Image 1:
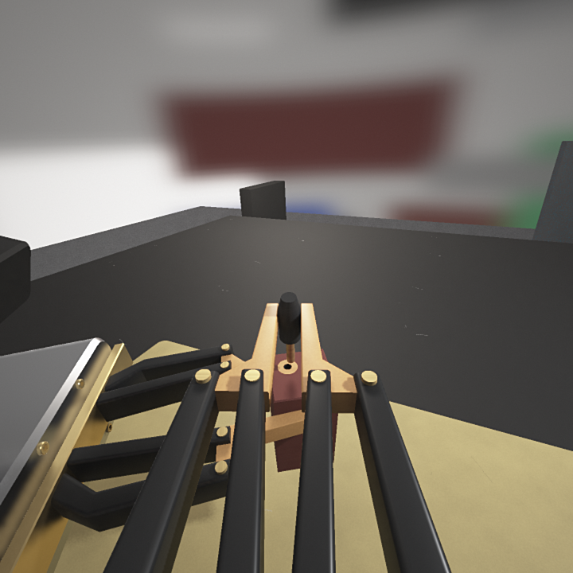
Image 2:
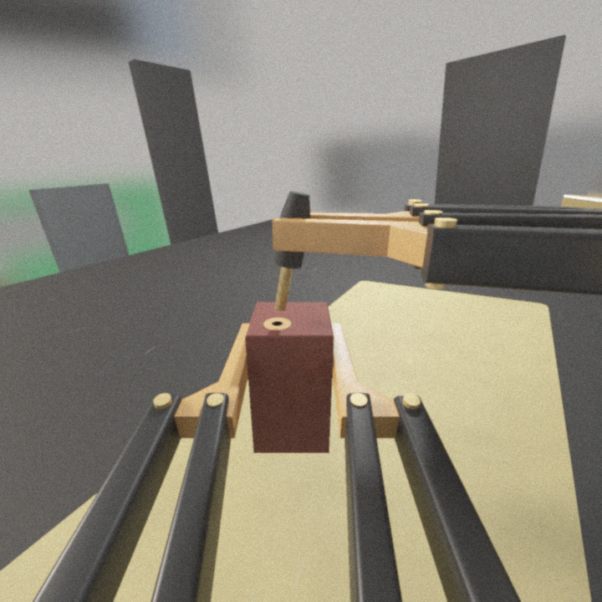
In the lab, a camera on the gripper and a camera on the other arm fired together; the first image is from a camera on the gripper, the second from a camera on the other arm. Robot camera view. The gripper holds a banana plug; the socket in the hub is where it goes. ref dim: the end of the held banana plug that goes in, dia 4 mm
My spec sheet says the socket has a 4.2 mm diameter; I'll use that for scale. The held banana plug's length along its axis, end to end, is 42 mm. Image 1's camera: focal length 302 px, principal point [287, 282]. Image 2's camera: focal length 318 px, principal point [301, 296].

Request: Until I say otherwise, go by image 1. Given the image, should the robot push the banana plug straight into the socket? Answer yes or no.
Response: No. Tilt the banana plug's tail end 10° away from the camera, pivoting on its leading end. Move the banana plug 1.6 mm left and 0.7 mm away from the camera. Then guide it straight in.
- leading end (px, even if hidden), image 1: [290, 360]
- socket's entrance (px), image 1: [287, 366]
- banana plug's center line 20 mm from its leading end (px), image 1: [289, 333]
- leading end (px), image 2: [279, 309]
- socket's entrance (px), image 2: [277, 323]
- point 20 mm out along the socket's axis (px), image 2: [275, 271]
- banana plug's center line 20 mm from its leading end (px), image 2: [288, 258]
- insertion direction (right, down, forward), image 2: [0.00, 0.93, 0.37]
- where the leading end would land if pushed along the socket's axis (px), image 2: [280, 321]
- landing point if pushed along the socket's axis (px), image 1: [290, 367]
